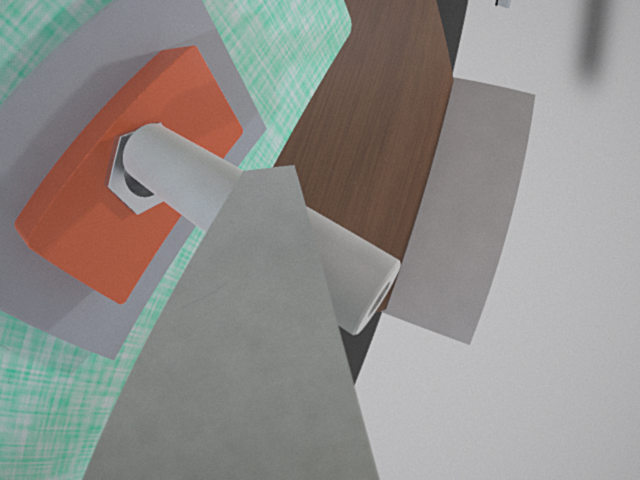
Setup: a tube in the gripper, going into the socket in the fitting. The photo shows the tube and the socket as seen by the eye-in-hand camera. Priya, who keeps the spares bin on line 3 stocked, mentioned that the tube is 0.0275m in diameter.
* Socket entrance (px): x=148, y=168
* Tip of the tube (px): x=147, y=151
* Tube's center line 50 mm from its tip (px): x=217, y=196
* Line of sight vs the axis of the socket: 34 degrees
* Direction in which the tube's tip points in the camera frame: [-0.81, -0.49, 0.32]
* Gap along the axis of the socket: 7.3 mm
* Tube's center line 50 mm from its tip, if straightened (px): x=218, y=167
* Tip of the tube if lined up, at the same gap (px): x=156, y=171
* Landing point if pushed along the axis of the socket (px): x=140, y=149
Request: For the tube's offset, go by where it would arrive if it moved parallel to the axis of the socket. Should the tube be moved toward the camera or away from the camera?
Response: away from the camera
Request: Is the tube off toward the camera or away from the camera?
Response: toward the camera
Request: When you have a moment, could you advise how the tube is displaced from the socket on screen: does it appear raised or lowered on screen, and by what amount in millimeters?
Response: Raised, 8.0 mm
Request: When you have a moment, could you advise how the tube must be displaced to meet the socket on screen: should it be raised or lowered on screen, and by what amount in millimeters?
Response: Lowered, 8.0 mm
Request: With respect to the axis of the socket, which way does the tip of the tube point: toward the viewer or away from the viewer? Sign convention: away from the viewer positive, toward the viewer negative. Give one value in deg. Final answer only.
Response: -6
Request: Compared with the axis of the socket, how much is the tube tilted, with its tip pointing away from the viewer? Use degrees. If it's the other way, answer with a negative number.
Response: -6
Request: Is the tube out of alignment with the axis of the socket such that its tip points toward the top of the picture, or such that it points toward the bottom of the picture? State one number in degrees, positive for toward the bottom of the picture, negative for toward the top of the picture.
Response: -12
